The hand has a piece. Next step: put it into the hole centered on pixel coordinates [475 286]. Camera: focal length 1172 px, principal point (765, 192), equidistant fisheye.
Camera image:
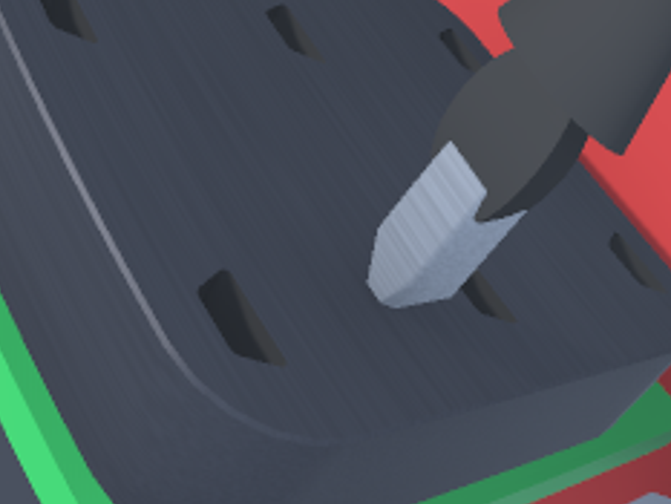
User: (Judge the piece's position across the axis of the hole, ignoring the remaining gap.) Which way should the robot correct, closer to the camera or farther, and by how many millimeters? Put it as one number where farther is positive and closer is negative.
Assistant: +12.5 mm

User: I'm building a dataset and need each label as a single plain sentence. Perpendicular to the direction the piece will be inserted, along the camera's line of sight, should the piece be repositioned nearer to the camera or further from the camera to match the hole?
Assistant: It should be repositioned further from the camera.

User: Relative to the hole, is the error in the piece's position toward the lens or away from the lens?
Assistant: Toward the lens

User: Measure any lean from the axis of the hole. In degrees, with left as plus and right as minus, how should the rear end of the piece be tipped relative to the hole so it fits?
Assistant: +2°

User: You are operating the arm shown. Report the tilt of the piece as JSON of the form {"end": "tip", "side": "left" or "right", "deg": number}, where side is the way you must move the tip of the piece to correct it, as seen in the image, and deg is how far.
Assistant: {"end": "tip", "side": "right", "deg": 2}

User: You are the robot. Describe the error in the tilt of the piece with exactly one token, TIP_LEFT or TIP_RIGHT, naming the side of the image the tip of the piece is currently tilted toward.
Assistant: TIP_LEFT

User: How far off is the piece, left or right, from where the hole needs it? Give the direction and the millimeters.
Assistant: 7.2 mm left

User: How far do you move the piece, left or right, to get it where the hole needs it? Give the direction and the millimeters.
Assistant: 7.2 mm right
